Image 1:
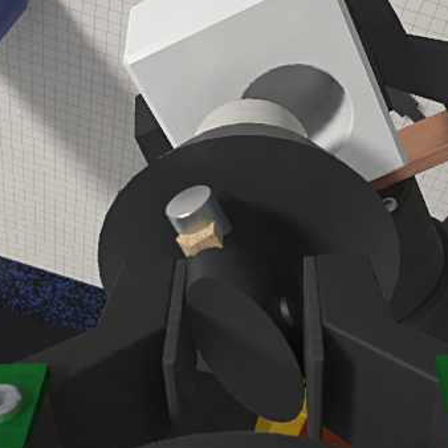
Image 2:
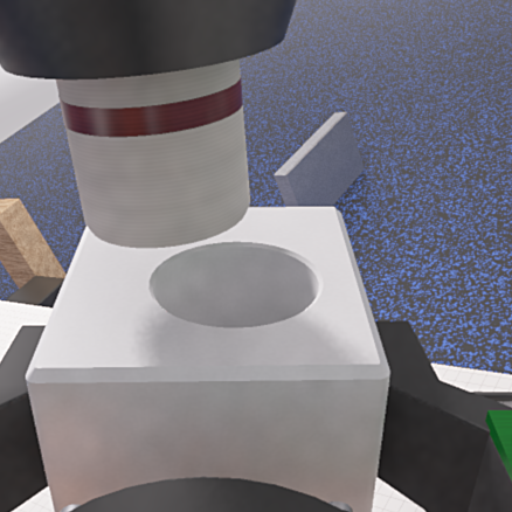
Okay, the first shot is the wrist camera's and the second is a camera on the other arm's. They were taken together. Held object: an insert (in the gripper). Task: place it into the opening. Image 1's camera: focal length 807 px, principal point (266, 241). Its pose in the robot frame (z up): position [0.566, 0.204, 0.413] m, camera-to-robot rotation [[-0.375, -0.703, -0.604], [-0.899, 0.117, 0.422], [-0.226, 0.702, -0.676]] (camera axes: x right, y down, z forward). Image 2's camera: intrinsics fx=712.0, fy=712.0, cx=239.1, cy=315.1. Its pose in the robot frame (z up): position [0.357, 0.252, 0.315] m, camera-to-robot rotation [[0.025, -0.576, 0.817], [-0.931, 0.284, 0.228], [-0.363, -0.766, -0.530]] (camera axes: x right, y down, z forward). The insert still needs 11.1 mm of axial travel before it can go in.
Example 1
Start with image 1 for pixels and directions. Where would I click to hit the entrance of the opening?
(294, 120)

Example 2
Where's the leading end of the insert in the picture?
(251, 149)

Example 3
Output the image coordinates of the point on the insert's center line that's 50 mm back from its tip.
(248, 278)

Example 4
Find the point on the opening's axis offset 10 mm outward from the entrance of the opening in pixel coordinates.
(299, 139)

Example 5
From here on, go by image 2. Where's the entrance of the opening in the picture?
(235, 280)

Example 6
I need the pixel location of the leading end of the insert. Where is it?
(168, 214)

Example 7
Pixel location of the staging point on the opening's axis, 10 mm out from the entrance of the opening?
(235, 228)

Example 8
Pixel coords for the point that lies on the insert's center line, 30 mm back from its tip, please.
(142, 27)

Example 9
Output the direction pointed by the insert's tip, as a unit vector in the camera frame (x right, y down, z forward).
[0.08, 0.86, 0.50]

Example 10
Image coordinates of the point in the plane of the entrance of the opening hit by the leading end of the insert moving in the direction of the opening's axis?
(172, 271)

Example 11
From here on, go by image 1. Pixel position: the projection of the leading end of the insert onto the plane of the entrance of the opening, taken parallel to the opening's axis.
(248, 128)

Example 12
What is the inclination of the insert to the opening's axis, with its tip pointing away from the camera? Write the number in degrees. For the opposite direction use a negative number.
+1.0

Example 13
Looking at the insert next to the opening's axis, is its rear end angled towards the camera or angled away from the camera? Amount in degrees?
Towards, 1.0°

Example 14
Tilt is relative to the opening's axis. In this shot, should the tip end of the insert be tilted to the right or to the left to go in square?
It should be tilted to the left.

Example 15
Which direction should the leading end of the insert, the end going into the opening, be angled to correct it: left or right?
left

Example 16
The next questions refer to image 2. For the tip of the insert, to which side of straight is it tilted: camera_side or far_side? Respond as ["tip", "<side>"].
["tip", "camera_side"]

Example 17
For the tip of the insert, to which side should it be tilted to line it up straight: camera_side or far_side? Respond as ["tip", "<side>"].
["tip", "far_side"]

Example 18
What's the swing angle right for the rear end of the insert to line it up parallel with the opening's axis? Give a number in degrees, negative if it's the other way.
+4.0
